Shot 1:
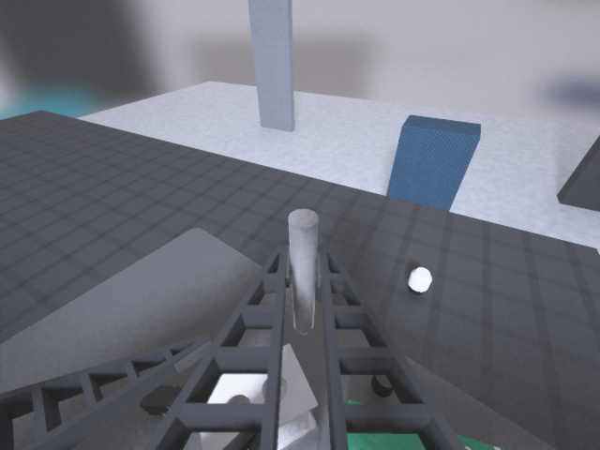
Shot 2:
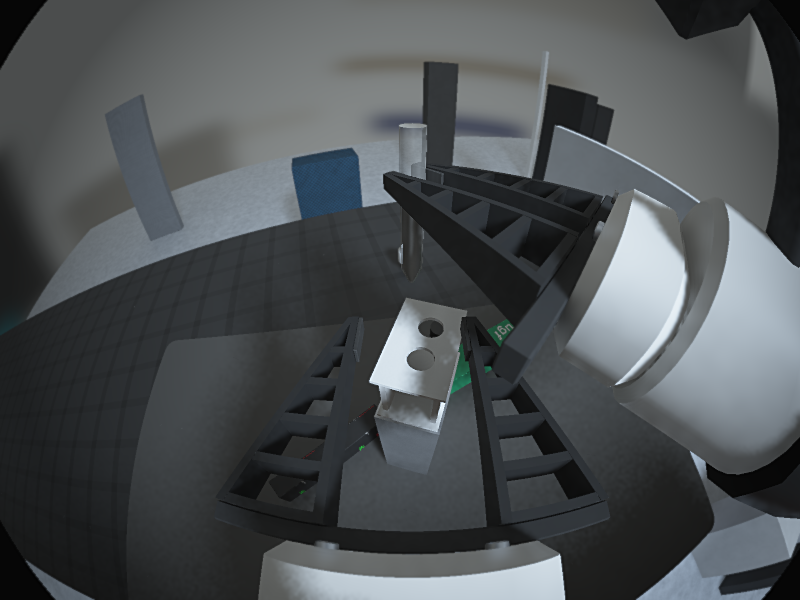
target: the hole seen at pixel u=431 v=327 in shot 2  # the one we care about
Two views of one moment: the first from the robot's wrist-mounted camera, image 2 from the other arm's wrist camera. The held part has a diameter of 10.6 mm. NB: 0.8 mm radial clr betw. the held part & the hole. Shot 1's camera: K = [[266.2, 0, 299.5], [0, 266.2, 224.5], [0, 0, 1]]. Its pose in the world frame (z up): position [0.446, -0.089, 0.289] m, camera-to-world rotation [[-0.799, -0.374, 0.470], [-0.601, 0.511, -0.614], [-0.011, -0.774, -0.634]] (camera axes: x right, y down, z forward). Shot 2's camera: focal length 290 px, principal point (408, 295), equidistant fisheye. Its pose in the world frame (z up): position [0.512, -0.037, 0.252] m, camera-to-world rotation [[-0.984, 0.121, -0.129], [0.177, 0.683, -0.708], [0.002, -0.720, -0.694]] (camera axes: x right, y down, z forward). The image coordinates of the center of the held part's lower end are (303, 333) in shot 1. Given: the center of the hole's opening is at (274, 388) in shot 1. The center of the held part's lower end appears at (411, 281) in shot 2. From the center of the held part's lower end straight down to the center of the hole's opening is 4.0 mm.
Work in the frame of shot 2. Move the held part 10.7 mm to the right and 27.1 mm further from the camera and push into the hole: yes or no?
No. That move goes the wrong way. Shift the held part 10.7 mm to the right and 27.1 mm nearer to the camera. Then push it straight in.
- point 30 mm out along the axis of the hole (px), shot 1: (269, 359)
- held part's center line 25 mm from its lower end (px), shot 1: (303, 306)
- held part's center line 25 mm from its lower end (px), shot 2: (411, 241)
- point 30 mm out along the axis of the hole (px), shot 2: (435, 278)
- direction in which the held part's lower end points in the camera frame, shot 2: [0.00, 0.72, 0.69]
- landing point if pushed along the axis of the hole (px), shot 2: (411, 287)
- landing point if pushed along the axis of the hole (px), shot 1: (303, 336)
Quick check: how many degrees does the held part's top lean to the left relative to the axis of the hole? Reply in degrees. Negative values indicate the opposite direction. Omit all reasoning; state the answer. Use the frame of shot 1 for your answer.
0
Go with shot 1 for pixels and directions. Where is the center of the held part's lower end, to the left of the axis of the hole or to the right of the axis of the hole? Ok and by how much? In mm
16.8 mm right
